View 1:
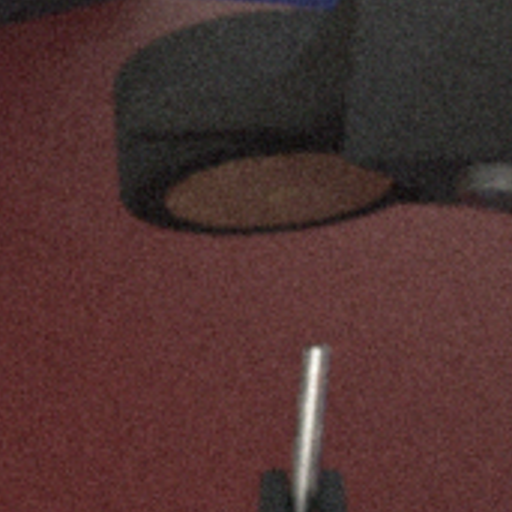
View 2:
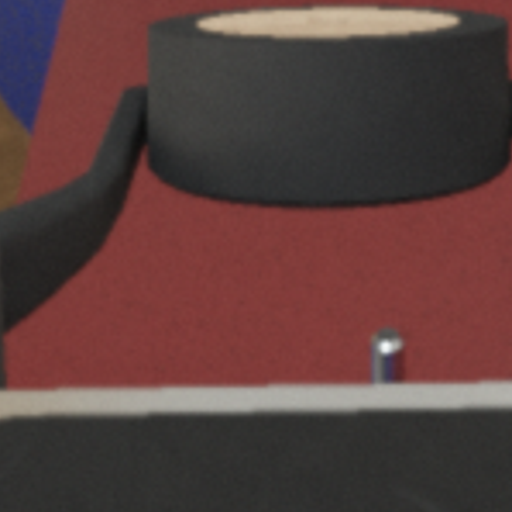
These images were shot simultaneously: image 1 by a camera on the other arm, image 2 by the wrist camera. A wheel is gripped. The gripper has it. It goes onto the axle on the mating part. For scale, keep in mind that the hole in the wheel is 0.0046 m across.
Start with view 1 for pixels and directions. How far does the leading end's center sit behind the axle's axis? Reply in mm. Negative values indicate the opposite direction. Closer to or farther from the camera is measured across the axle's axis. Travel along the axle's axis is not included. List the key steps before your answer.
View 1: leading end at (280, 194), axle at (317, 344)
View 2: leading end at (329, 161), axle at (387, 334)
Let g be the gap along the axis, d the offset away from view 1's camera, and s the offset to the right in view 1
s ≈ -5.9 mm
In view 1 it looks 16.0 mm out along the axis: 1.0 g + 0.01 d = 16.0
In view 2 it looks -5.6 mm across the axis (right is positive): 0.76 d + 0.64 s = -5.6
Solving: g = 16.0 mm, d = -2.4 mm
So: -2.4

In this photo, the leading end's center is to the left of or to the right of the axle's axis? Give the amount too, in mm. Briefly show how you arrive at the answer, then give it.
Leading end at (280, 194), axle at (317, 344)
Gap along the axis ≈ 16.1 mm
Pushed straight on, it lands at (264, 339)
Its miss has a component of 53.3 px to the left
Scale that way ≈ 8.99 px/mm
Offset = 53.3 / 8.99 = 5.9 mm
So: left, 5.9 mm

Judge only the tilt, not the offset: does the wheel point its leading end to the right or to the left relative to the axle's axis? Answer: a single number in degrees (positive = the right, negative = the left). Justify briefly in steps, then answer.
Leading end at (280, 194)
10 mm back along its center line: (270, 111)
If it were straight, that would be at (289, 107)
The difference has a component of 18.3 px to the left
At about 8.74 px/mm, that's 18.3 / 8.74 = 2.1 mm
Its tail end leans asin(2.1 / 10) = 12° that way, so its leading end points to the right
So: 12

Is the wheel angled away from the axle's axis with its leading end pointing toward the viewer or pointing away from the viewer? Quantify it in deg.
toward, 9 degrees
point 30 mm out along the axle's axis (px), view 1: (343, 84)
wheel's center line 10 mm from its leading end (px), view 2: (328, 56)
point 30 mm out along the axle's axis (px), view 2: (386, 37)
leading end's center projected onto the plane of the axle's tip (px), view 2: (331, 313)
